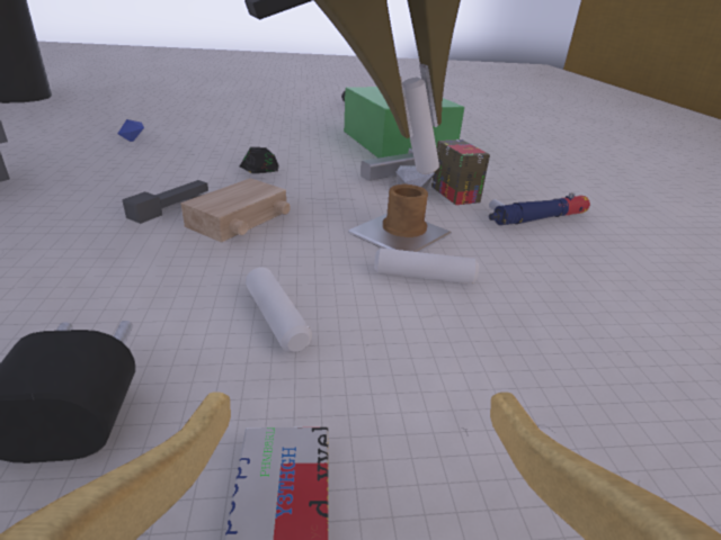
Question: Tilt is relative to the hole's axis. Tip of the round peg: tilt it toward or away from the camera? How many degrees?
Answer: Toward, 10°
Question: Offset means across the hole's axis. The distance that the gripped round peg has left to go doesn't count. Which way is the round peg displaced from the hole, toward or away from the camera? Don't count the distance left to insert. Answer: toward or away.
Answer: away
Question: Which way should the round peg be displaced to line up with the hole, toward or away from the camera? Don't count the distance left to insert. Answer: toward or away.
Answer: toward
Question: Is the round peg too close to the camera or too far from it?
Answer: Too far
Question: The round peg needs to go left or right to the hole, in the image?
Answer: Left
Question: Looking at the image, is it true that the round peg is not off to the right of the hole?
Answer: No
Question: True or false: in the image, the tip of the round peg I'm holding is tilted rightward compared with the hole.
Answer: True
